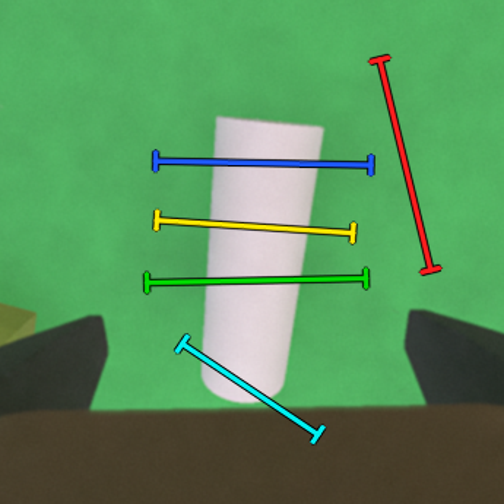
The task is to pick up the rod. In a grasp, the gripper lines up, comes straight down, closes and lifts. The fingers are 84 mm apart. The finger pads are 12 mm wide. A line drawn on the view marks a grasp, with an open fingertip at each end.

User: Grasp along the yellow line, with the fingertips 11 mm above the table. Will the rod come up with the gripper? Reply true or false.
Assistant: true
